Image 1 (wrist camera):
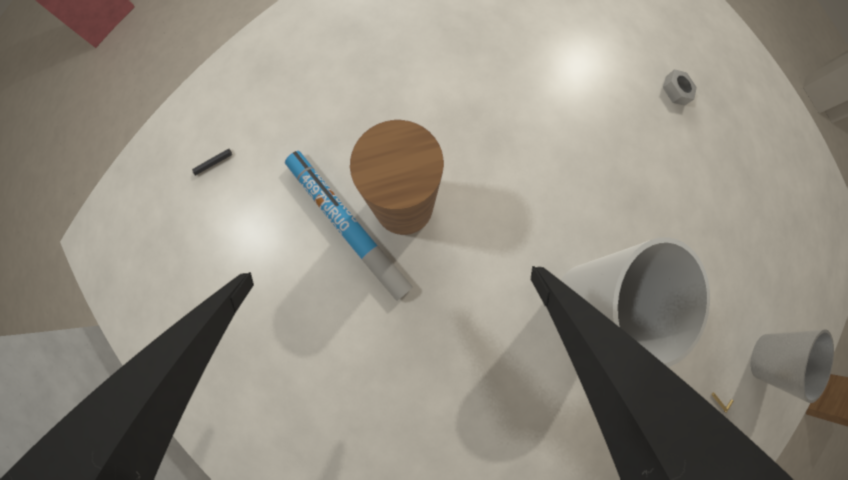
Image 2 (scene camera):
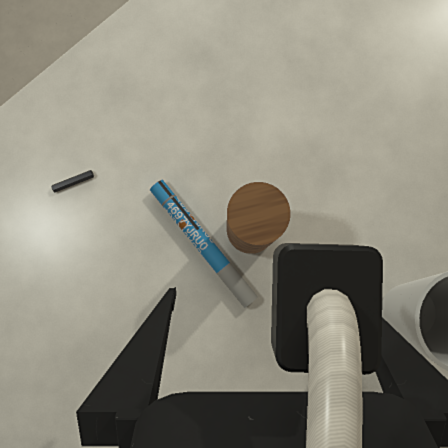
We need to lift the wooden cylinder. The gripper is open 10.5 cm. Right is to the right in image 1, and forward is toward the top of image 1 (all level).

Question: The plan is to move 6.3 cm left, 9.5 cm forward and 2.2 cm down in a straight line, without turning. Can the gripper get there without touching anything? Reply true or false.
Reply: true
